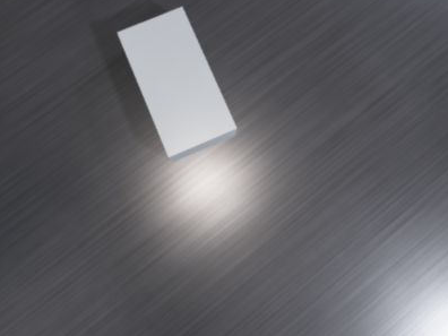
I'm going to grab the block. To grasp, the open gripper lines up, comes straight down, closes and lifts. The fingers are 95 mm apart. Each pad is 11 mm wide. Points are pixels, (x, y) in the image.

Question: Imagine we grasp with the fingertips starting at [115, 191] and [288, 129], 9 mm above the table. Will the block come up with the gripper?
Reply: No
